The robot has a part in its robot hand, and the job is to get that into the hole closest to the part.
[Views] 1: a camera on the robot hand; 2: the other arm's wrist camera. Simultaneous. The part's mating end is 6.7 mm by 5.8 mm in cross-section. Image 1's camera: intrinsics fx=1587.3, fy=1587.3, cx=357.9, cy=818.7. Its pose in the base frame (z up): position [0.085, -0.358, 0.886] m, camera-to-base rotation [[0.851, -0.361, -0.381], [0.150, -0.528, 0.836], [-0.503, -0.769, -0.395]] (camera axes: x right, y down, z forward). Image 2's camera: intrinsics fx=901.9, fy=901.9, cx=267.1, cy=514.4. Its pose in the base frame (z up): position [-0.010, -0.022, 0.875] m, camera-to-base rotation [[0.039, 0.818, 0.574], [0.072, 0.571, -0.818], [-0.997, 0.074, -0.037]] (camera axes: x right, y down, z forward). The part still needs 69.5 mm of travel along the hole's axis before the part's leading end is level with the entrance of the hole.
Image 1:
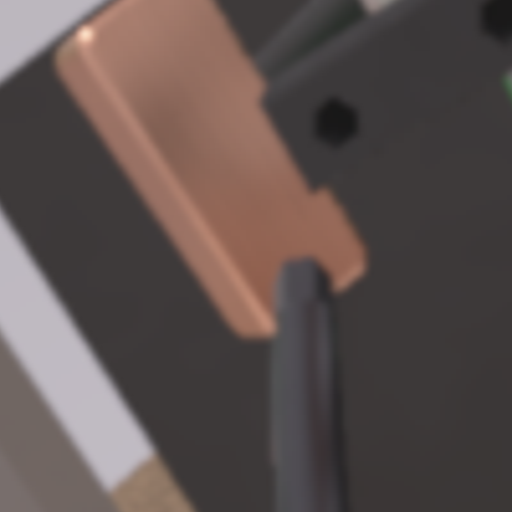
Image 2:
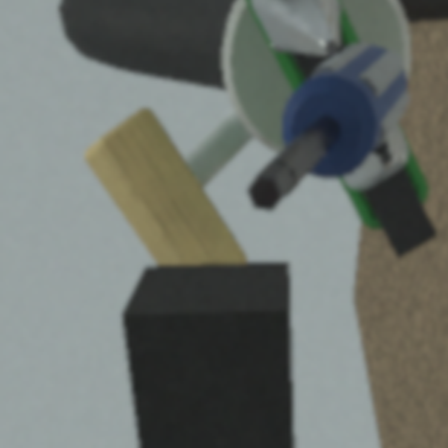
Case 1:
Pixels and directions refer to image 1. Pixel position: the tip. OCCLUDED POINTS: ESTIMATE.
[303, 280]
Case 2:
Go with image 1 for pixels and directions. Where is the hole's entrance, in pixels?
[335, 123]
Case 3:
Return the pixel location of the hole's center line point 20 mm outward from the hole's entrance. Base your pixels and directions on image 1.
[326, 156]
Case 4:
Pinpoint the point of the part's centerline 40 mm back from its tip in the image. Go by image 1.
[312, 496]
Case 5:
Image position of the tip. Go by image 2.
[264, 193]
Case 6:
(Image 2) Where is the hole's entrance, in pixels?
[228, 338]
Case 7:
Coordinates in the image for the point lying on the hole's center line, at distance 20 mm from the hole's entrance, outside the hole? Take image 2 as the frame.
[238, 282]
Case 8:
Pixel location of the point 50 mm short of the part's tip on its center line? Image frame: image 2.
[320, 136]
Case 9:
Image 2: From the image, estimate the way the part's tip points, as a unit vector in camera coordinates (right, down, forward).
[-0.24, 0.54, -0.81]
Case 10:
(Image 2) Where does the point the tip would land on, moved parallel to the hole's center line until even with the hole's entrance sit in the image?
[243, 336]
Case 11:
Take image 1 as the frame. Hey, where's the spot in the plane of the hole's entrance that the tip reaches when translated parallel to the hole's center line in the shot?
[341, 135]
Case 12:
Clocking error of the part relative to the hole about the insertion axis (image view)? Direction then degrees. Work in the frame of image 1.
CW 21 deg
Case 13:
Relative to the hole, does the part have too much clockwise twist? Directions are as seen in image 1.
Yes.
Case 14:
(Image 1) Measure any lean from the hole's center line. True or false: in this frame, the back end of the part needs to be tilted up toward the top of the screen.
True
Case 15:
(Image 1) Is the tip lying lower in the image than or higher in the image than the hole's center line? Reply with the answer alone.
lower
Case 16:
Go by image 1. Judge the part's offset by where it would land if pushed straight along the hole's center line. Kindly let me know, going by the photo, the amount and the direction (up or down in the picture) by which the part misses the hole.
Down, 1.6 mm
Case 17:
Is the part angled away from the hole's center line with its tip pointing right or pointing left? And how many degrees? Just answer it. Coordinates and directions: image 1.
left, 5 degrees
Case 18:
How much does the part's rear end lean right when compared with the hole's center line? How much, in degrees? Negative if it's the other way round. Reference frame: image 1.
5
